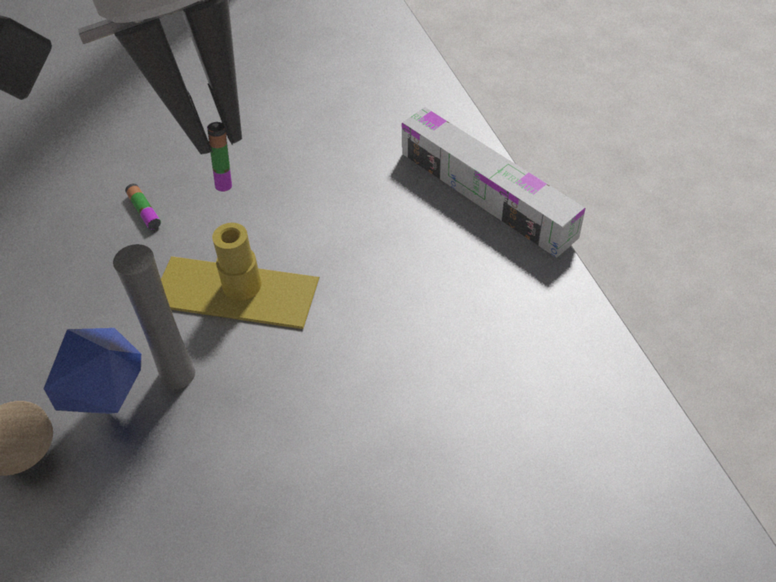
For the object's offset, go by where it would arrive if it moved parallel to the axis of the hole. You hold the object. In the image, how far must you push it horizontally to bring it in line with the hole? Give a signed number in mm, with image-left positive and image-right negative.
+3.4 mm
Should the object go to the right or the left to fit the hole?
It should go to the left.
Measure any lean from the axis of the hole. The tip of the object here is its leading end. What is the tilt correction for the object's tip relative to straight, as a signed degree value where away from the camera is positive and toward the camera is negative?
+6°
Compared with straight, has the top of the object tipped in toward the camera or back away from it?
It has tipped 6 degrees back away from the camera.
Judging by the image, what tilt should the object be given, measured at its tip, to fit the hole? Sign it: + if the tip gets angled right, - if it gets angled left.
5°
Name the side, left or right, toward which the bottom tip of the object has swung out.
left
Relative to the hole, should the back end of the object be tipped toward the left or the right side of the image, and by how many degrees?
Toward the left side, 5 degrees
